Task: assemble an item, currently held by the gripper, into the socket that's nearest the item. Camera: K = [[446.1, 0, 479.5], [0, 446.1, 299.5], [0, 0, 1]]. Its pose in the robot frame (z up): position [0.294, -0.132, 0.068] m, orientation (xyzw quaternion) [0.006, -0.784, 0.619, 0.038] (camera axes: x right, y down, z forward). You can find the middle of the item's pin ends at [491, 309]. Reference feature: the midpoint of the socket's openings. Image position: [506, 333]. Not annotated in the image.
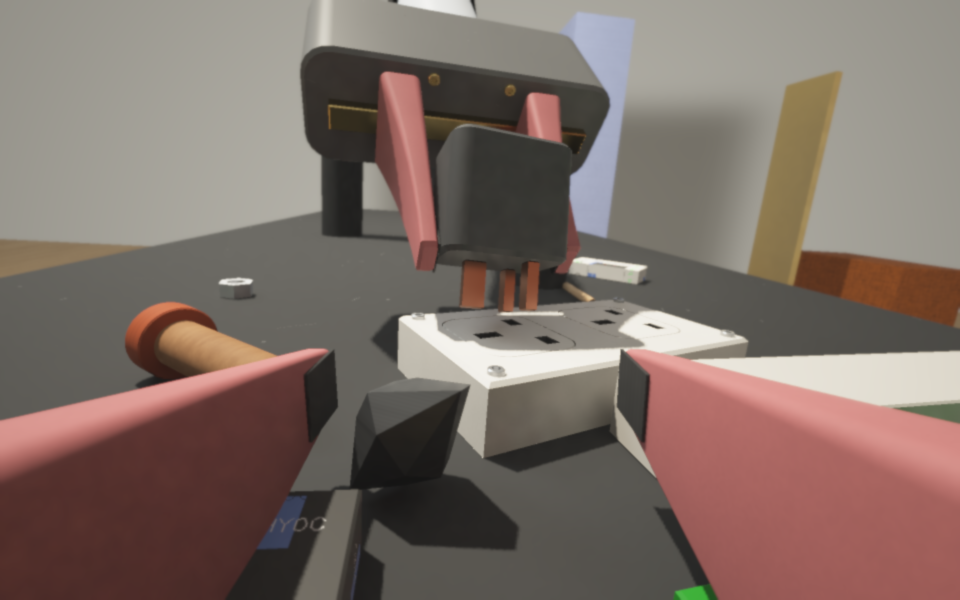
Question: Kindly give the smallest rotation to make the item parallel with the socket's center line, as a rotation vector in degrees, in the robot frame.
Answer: [-18, 1, 0]

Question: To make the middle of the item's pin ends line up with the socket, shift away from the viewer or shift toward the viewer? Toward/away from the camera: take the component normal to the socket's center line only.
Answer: Toward

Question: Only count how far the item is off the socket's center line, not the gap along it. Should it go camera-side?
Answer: Yes.

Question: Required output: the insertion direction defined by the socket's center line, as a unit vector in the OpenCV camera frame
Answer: [-0.07, 0.97, 0.23]

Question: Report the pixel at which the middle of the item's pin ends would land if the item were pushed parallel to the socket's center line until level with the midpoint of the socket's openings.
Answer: [489, 327]

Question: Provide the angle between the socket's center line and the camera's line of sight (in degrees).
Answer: 73

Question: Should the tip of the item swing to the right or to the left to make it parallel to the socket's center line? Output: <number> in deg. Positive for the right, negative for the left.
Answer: -1

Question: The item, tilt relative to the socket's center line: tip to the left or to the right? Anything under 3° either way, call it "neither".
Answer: neither

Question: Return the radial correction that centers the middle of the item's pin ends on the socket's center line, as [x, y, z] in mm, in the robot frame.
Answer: [-5.6, 5.1, 0.0]

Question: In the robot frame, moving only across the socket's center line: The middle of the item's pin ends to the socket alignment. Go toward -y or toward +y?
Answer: +y

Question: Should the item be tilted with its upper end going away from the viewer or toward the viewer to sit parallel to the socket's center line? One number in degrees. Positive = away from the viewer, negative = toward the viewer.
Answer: -18

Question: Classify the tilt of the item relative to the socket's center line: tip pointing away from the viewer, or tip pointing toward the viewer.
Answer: Toward

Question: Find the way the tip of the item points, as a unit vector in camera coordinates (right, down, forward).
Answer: [-0.07, 0.99, -0.08]

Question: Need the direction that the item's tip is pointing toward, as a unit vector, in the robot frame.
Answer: [0.01, 0.30, -0.95]

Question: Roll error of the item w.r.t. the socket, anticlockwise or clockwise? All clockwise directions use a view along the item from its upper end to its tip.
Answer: Clockwise
